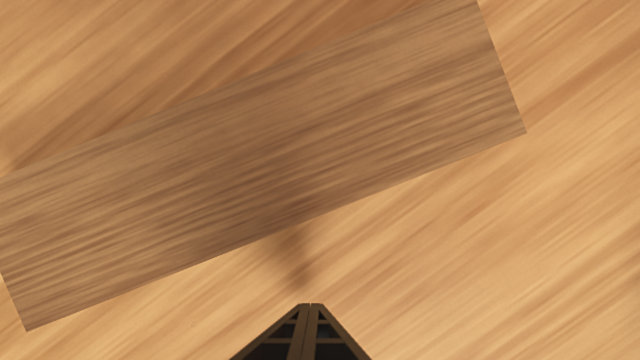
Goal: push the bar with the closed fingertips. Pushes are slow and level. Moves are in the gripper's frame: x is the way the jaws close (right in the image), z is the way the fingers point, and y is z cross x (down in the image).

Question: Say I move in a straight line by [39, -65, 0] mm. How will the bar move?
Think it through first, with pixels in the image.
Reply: The push goes from [310, 321] to [445, 100].
In the image, it goes mostly up.
The center of mass is at [249, 162].
The push's line passes right of the center of mass.
Pushing up, right of the center of mass, turns it counterclockwise.
Answer: It slides, and turns counterclockwise by about 15° (seen from above).
